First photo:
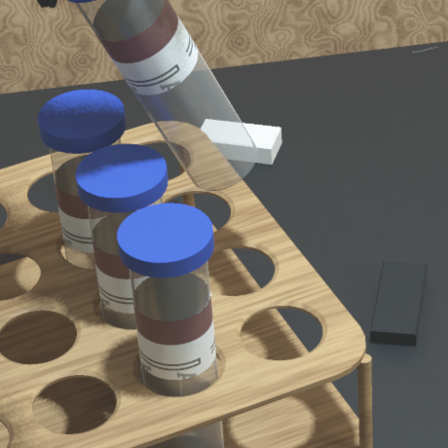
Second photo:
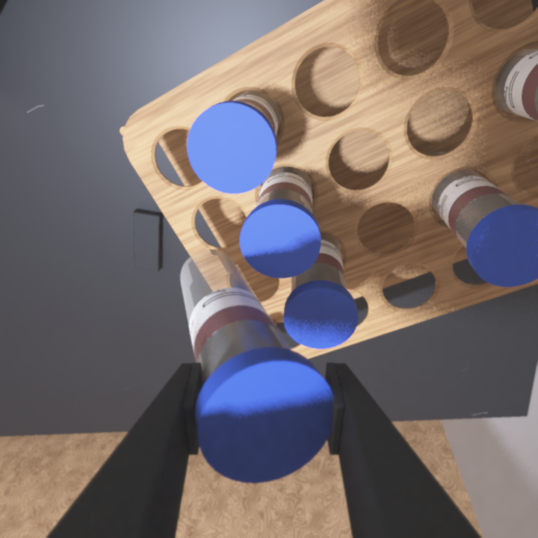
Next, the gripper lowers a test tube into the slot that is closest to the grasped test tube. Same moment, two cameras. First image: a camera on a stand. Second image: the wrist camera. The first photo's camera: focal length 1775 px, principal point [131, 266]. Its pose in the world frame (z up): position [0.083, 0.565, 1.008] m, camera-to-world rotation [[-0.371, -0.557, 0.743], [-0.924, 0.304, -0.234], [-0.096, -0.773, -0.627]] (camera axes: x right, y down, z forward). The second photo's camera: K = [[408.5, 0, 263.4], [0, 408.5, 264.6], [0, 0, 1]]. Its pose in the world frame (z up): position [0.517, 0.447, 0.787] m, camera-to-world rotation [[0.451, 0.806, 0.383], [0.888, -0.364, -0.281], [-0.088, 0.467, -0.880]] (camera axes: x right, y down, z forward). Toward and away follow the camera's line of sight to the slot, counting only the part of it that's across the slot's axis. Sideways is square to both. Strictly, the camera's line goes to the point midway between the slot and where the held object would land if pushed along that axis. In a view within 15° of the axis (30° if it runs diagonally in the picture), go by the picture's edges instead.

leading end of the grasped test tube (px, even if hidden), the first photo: [224, 164]
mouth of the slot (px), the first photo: [235, 268]
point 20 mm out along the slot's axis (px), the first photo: [232, 227]
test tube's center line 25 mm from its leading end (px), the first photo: [197, 120]
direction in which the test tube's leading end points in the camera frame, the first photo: [0.43, 0.59, 0.68]
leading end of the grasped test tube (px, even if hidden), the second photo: [209, 276]
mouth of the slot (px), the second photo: [220, 225]
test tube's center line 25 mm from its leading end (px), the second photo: [216, 294]
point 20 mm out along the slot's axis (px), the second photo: [213, 239]
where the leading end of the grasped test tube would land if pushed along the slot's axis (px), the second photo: [224, 239]
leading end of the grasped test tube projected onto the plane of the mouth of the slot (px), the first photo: [231, 253]
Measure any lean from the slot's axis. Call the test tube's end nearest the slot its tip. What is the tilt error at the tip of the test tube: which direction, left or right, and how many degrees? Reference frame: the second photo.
Left, 13°
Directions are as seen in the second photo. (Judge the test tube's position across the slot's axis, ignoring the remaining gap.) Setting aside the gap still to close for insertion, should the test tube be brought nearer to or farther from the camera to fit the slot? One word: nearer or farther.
nearer
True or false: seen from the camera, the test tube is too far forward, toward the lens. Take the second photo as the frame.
False
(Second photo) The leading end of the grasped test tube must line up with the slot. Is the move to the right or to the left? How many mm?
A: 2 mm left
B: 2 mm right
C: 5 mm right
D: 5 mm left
D
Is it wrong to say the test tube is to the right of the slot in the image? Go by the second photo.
No
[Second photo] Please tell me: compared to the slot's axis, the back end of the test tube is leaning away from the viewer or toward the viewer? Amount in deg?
18° toward
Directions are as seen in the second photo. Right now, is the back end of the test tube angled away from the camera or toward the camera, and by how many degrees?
Toward the camera, 18 degrees
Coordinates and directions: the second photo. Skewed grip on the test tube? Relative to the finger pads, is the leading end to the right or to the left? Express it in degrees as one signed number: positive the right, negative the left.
-14
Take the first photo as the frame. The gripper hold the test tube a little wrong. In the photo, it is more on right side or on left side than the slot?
Left side
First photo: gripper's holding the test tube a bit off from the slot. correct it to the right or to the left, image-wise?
to the right
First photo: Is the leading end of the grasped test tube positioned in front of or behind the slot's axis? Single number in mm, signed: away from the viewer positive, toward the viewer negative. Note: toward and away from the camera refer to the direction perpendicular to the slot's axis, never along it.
9
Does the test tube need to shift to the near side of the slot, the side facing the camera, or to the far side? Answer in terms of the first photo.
near
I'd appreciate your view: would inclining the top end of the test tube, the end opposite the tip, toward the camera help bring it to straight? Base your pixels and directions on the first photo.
No
